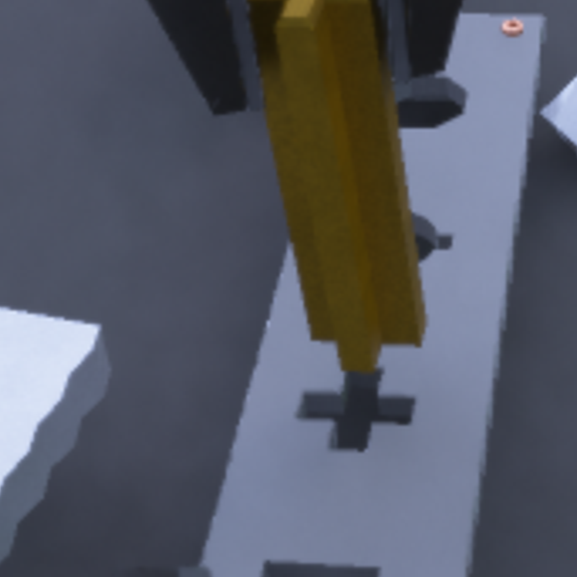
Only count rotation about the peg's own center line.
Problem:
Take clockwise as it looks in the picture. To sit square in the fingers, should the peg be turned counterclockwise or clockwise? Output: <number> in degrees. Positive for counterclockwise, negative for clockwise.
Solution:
22
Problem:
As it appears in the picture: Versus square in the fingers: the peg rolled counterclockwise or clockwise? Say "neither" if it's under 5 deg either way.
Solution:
clockwise
